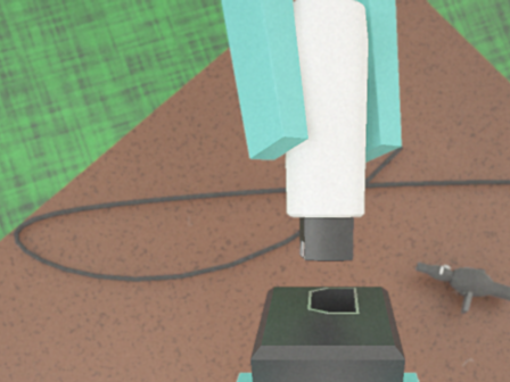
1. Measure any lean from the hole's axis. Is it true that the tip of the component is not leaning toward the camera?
No

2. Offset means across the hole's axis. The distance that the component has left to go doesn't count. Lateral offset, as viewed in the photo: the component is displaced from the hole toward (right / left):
Left
